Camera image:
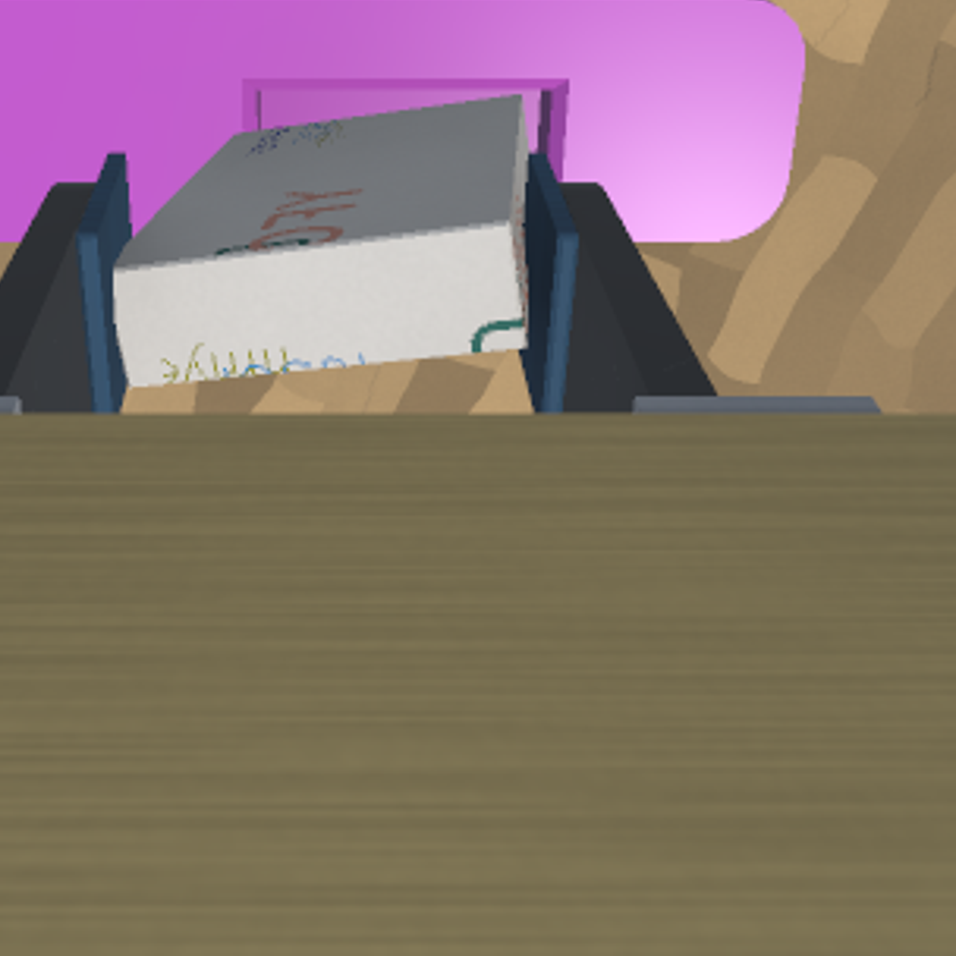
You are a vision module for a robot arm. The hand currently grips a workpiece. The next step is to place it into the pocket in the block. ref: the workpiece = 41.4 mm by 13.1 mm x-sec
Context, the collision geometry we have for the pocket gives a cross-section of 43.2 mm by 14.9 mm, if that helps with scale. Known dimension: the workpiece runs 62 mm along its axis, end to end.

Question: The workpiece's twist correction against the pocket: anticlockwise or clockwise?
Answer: The twist correction is clockwise.
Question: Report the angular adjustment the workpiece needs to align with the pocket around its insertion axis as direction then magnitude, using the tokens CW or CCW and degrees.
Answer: CW 10
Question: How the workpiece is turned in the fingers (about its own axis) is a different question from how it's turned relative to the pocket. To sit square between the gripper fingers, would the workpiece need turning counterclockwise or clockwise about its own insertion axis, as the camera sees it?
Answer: Clockwise
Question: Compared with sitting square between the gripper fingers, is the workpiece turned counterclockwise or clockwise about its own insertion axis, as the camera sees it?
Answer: Counterclockwise
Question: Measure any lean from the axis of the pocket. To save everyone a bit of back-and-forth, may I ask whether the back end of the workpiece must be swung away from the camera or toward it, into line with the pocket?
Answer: Away
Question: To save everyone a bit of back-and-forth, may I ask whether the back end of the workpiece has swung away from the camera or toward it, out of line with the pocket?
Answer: Toward
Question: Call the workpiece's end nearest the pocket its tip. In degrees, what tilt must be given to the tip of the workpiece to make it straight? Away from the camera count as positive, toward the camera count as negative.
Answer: -5°
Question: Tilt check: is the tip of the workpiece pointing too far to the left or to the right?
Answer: right
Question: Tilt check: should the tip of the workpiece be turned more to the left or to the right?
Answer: left
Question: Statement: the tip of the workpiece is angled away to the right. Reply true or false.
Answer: true
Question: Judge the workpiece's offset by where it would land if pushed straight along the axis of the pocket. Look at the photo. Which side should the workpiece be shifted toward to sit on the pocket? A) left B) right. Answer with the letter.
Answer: B
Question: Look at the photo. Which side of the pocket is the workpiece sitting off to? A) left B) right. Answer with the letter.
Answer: A
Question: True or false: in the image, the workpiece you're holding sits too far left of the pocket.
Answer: True
